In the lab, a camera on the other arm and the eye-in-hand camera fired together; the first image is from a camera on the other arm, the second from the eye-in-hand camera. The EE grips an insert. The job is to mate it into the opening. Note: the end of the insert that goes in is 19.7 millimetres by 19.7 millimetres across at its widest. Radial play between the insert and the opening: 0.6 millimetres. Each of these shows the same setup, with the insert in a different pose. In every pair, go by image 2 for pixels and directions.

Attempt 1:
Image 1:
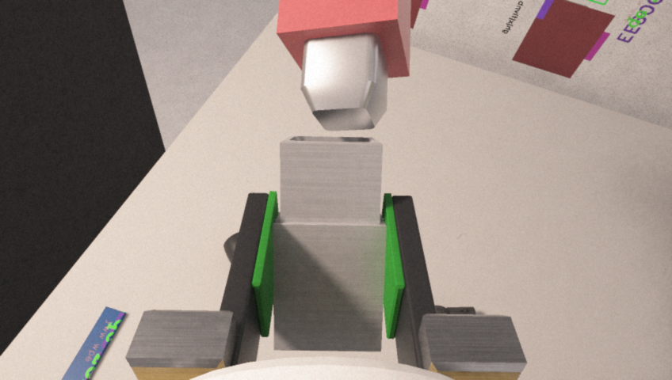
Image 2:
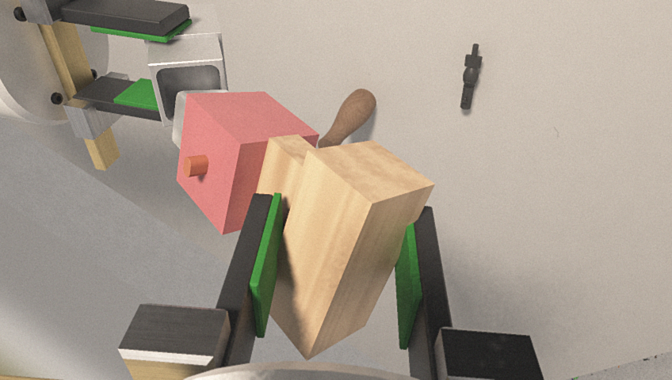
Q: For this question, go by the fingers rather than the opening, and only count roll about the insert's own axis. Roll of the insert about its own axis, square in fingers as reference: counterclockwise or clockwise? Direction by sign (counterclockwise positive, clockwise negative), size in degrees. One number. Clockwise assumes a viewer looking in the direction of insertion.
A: -19

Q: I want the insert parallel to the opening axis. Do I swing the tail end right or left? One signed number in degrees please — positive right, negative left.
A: -24

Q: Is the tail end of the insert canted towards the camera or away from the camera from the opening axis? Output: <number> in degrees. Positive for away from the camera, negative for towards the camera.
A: 1

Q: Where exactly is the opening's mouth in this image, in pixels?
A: [192, 94]

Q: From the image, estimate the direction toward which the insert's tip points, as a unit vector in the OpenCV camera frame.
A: [-0.65, -0.56, 0.52]

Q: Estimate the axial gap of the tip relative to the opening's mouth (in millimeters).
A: 4.9 mm

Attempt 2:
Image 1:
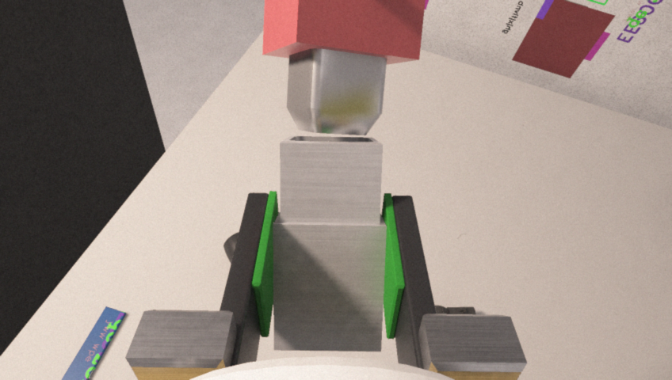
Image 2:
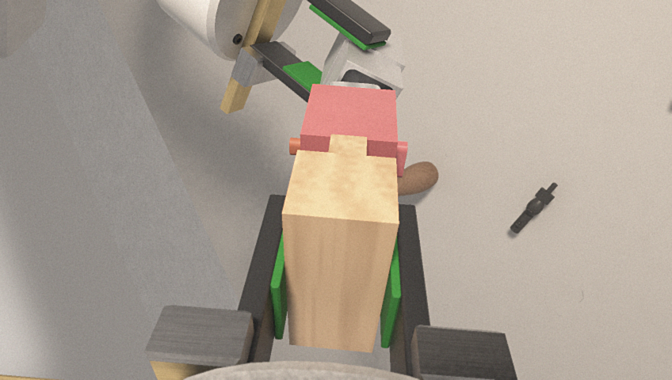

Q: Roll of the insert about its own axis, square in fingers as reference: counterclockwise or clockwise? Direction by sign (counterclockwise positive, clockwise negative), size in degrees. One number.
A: 0

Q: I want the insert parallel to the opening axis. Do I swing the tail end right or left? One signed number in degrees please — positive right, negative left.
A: 1

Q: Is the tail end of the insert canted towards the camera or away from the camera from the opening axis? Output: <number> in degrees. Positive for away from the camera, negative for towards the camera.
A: 3

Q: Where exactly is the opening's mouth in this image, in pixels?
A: [360, 100]

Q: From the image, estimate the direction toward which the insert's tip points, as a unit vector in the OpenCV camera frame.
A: [0.08, -0.66, 0.74]

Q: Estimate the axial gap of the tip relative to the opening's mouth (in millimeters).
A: 1.8 mm

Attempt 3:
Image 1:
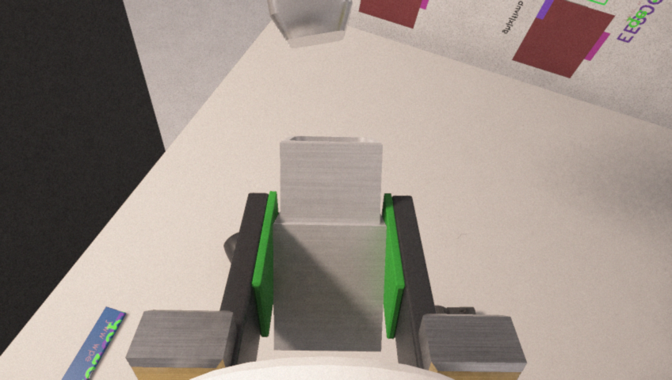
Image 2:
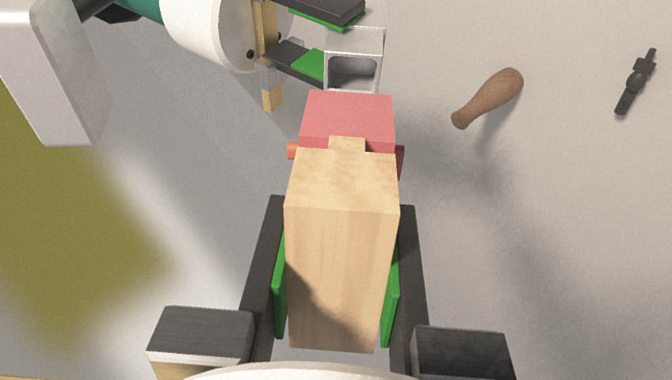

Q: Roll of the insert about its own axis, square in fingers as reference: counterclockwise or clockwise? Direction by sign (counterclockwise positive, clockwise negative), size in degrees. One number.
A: 0

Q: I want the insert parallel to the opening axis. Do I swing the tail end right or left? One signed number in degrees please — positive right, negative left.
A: -1

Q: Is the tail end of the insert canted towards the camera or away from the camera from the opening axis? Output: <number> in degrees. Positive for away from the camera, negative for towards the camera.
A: -10

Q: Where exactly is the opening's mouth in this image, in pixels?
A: [351, 78]

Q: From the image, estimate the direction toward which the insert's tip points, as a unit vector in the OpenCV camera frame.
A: [0.06, -0.63, 0.78]

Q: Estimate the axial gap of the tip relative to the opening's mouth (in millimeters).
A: 24.8 mm

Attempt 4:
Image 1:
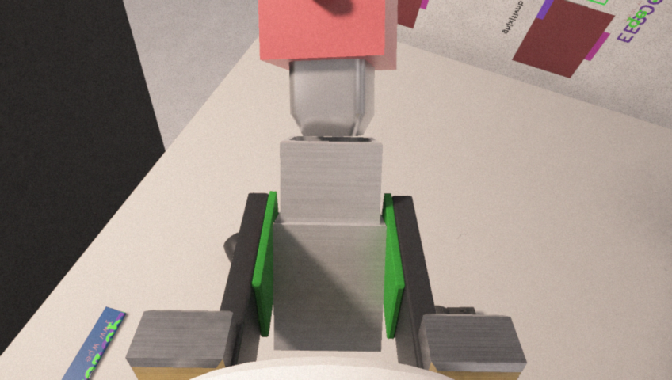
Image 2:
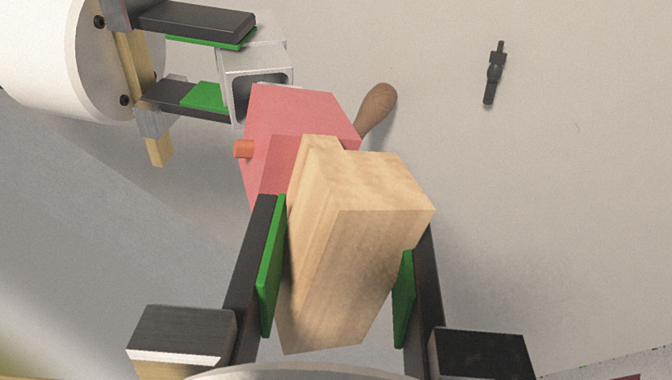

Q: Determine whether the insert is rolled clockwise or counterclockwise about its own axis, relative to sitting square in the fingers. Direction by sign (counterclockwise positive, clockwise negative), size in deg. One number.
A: -14

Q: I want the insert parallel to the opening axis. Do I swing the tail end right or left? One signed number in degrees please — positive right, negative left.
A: -2

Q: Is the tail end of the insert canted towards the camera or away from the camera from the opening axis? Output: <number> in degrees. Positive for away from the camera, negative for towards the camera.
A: -1

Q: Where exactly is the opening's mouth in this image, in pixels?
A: [261, 99]

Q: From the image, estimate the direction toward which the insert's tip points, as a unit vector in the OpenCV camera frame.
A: [-0.31, -0.64, 0.70]

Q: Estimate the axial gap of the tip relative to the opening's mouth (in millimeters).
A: 0.7 mm

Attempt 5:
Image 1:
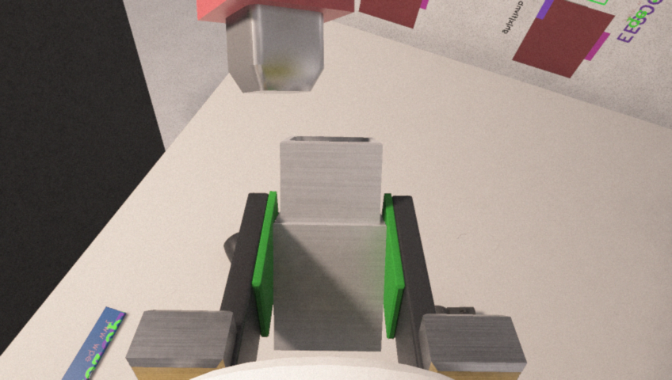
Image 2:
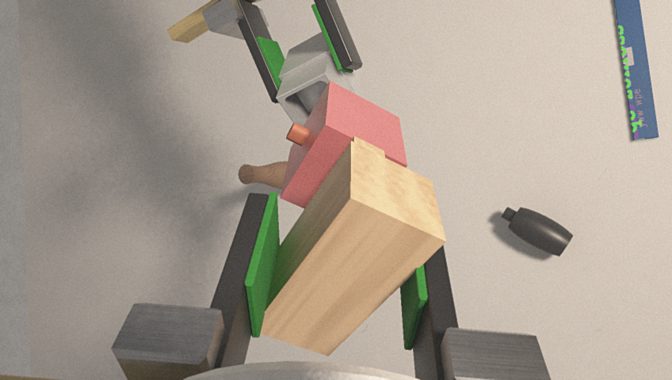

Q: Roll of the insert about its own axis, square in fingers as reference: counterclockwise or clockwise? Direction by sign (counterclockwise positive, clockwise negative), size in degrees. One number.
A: -26

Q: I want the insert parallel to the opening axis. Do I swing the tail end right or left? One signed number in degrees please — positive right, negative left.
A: -2

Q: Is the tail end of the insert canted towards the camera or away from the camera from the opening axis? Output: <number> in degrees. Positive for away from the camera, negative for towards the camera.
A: -1

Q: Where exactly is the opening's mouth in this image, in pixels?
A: [315, 109]

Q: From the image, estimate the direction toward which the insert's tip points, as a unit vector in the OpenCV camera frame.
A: [0.03, -0.62, 0.79]

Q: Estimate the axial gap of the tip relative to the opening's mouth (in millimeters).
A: 11.6 mm

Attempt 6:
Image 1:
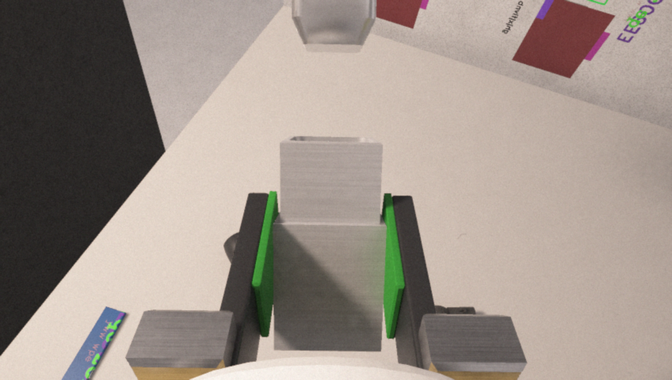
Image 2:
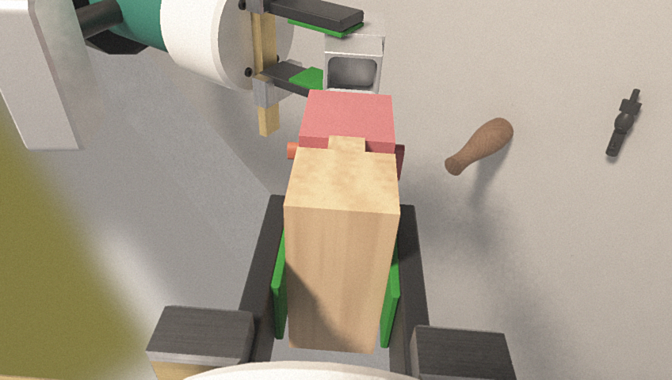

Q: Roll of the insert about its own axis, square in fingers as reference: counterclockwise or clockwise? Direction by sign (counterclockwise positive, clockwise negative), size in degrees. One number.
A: 0

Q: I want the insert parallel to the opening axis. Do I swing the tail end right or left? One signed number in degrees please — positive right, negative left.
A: 0

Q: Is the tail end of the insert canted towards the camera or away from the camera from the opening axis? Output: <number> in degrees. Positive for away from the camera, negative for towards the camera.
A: 0

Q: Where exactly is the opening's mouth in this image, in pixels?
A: [351, 81]

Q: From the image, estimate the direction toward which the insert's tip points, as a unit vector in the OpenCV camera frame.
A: [0.06, -0.63, 0.78]

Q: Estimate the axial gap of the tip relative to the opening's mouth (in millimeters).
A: 22.7 mm
